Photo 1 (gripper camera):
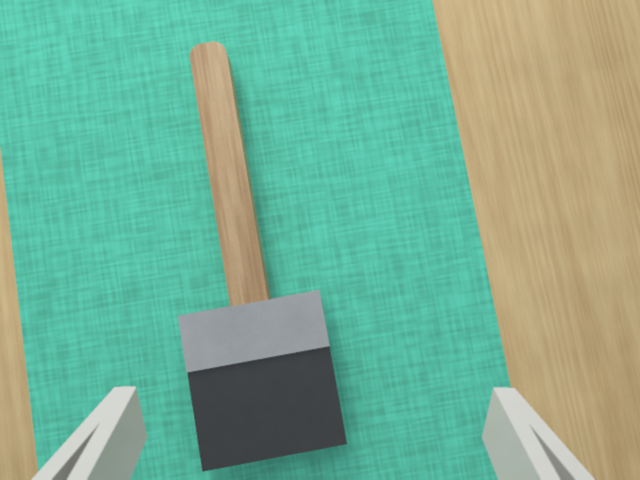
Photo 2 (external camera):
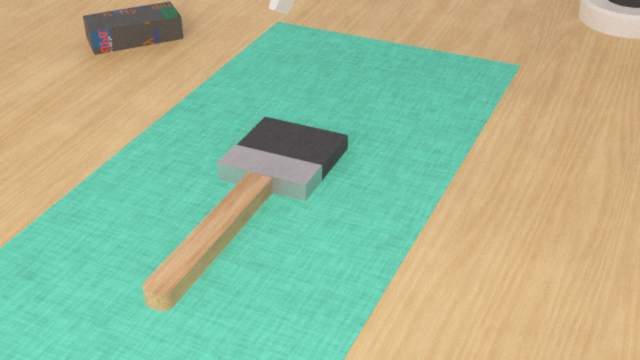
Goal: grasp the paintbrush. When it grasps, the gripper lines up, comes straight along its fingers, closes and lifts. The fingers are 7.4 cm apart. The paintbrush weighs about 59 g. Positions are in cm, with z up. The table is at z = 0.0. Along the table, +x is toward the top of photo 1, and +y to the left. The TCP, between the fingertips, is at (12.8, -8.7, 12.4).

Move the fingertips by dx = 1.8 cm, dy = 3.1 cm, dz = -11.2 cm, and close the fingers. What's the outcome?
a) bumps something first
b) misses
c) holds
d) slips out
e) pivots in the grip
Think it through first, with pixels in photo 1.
Open fingertips: (169, 301) and (328, 301)
Their height above the table: 1.3 cm
Way in: clear.
The fingers overlap it by 0.5 cm from their tips.
Width at the pads: 6.7 cm
Once gripped, the pads press on it about 5° from head-on.
Weight: about 59 g
Center of mass: (251, 302)
The pads can hold that.
Answer: c

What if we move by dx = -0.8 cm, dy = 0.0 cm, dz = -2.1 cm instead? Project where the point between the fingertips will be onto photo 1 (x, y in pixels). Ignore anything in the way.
(315, 419)

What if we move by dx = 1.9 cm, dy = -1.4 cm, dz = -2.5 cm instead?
(367, 312)
